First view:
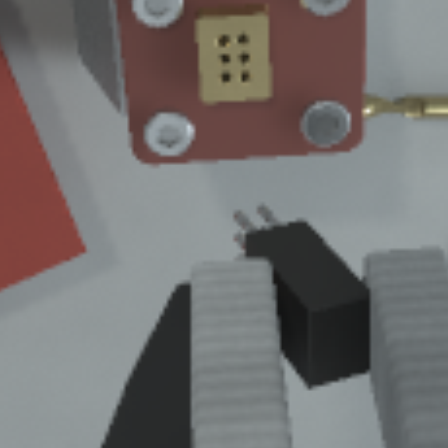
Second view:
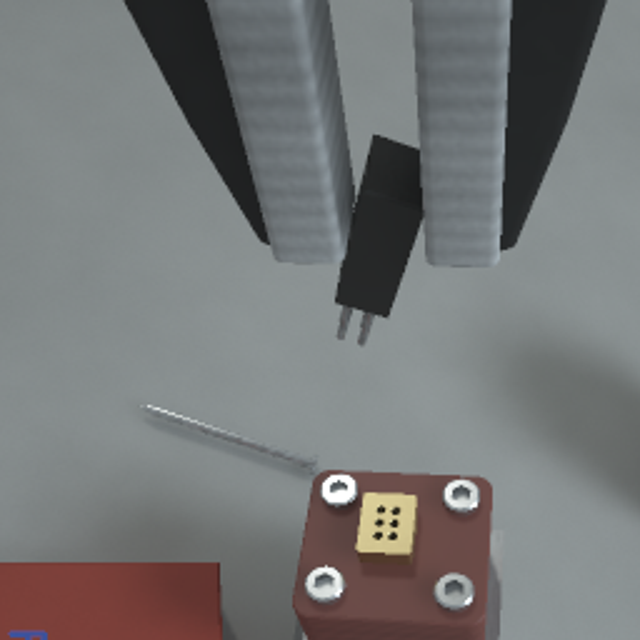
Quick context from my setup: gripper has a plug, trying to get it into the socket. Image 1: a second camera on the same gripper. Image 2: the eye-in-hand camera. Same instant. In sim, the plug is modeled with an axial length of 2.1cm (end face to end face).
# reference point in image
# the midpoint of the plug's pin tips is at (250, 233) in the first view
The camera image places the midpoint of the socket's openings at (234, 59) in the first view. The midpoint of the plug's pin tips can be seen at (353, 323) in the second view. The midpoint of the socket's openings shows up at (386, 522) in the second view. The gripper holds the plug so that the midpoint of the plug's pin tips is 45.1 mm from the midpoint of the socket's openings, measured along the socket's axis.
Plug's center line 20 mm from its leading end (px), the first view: (335, 336)
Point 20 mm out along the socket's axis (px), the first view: (240, 125)
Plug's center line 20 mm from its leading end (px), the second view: (396, 180)
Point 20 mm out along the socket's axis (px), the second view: (374, 451)
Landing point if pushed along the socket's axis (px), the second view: (387, 522)
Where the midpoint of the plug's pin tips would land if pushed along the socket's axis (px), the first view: (234, 59)
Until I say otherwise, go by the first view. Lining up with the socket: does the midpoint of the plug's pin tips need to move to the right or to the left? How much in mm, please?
0 mm
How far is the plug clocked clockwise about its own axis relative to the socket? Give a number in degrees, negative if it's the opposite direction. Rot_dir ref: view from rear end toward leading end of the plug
0
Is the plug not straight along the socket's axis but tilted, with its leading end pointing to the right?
No
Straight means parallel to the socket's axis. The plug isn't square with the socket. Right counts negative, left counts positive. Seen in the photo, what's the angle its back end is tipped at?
-19°
